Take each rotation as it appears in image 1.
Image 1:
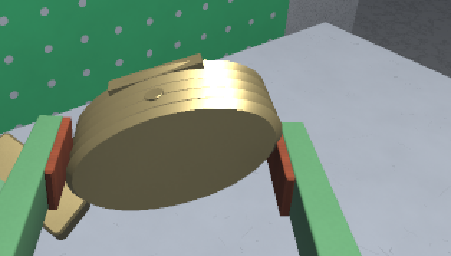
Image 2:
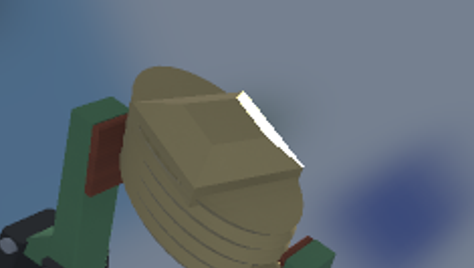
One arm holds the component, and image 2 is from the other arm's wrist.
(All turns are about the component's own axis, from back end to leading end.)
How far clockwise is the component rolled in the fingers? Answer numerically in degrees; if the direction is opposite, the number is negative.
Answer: -19.1
